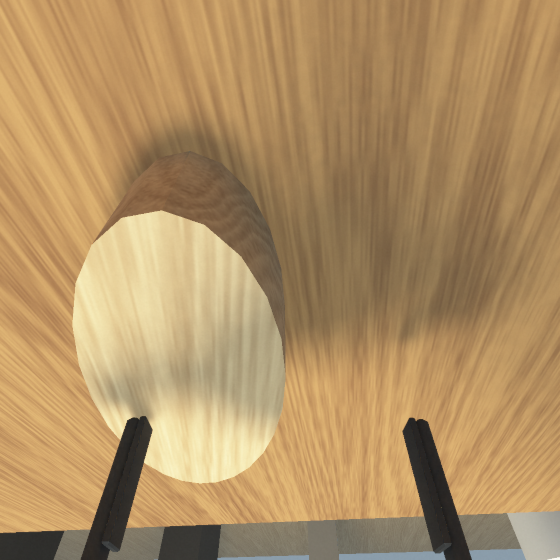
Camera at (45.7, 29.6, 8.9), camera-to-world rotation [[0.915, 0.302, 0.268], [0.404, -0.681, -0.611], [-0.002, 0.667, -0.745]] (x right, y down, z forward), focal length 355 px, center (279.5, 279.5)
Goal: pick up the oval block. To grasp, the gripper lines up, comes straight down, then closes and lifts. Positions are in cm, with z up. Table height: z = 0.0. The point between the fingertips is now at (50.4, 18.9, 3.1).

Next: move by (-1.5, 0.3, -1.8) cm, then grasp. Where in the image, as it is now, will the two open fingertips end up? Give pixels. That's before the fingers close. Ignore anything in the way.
(122, 362) and (362, 364)

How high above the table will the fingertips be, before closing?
1.3 cm

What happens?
A finger hits the oval block on the way in.
